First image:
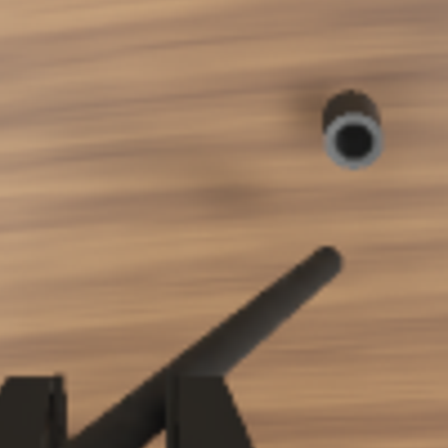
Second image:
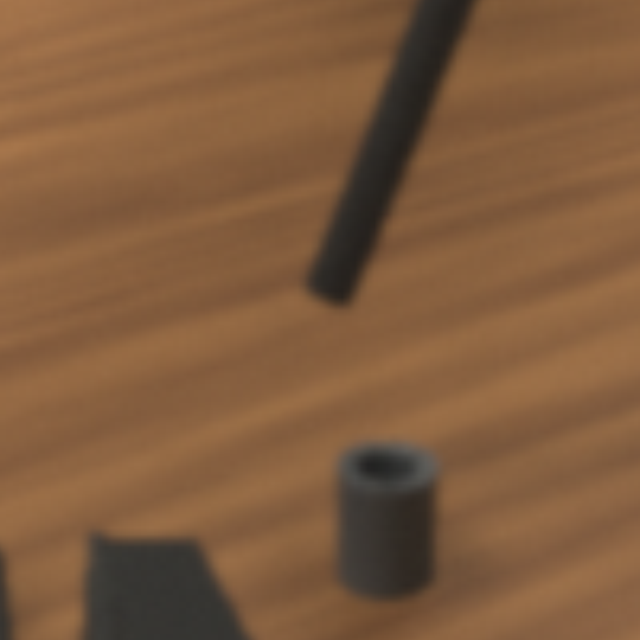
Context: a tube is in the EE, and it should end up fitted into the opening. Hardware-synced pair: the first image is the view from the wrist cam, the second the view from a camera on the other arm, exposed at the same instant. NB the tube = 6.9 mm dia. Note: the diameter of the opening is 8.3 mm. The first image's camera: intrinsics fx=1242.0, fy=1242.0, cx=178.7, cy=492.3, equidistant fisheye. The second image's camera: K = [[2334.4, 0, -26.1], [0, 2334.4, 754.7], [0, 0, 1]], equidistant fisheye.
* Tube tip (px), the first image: x=327, y=262
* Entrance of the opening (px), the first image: x=354, y=141
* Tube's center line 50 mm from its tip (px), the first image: x=259, y=318
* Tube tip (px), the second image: x=328, y=292
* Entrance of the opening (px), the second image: x=387, y=464
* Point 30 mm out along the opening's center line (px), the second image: x=389, y=243
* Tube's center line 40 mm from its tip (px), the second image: x=437, y=23
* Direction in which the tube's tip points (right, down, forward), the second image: [-0.26, 0.72, 0.65]
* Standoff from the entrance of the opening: 13 mm
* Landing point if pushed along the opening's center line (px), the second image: x=329, y=384
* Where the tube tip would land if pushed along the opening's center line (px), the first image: x=326, y=235

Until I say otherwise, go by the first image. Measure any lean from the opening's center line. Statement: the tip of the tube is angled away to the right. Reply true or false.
true

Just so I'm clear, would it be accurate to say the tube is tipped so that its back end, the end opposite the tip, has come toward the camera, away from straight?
Yes

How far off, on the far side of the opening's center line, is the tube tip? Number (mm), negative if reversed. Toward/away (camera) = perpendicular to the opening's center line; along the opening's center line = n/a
22

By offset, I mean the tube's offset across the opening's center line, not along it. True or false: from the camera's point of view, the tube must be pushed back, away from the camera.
False
